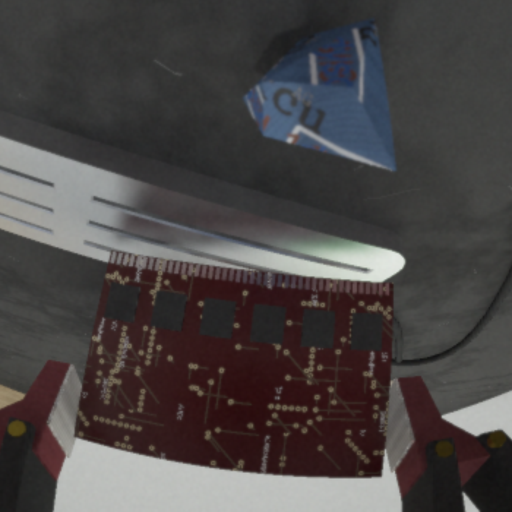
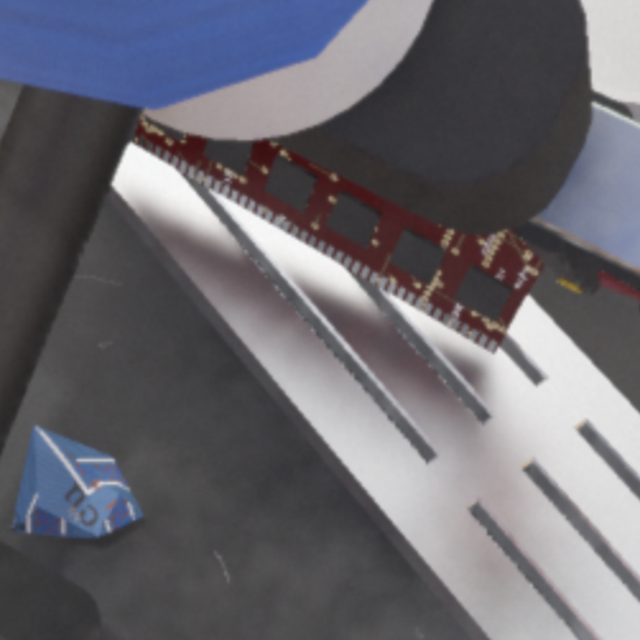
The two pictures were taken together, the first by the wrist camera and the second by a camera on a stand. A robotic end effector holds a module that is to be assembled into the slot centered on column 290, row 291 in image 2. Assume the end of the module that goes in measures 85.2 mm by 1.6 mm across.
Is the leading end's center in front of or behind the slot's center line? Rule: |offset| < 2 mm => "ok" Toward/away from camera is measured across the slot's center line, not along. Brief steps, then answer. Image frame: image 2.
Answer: Image 2: leading end at (305, 242), slot at (290, 291)
Image 1: leading end at (250, 270), slot at (245, 242)
Let g be the gap along the axis, d the offset away from image 2's camera, and s the offset to the right in image 2
s ≈ 1.0 mm
In image 2 it looks 10.1 mm out along the axis: 0.49 g + 0.87 d = 10.1
In image 1 it looks 8.2 mm out along the axis: 0.88 g + 0.44 d + 0.17 s = 8.2
Solving: g = 4.6 mm, d = 9.0 mm
Answer: Behind
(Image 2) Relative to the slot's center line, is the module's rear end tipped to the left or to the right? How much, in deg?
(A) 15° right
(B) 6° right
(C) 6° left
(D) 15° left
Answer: B
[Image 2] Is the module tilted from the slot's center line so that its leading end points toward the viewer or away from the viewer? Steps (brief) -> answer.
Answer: If it were straight, the module would be seen about 31° from end-on
It's seen about 39° from end-on
Its rear end leans 39 - 31 = 8° away from the viewer, so its leading end points toward the viewer
Answer: Toward
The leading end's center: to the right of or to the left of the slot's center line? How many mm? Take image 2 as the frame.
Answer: 1.0 mm right
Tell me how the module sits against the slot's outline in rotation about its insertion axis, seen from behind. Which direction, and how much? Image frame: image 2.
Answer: Counterclockwise, 22 degrees
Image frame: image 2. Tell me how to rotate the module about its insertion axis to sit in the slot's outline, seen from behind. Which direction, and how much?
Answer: Clockwise, 22 degrees
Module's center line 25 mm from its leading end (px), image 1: (240, 355)
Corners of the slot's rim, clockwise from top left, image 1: (97, 198), (369, 269), (364, 272), (96, 202)
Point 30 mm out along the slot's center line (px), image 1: (237, 347)
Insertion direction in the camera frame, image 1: [0.06, -0.77, 0.64]
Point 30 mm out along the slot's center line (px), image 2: (305, 213)
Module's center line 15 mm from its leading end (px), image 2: (323, 197)
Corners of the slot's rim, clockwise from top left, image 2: (159, 148), (169, 142), (434, 449), (424, 456)
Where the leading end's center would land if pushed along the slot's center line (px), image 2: (303, 253)
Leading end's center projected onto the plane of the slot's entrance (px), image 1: (251, 256)
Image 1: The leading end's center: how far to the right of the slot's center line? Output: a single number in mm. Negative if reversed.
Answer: 2.1
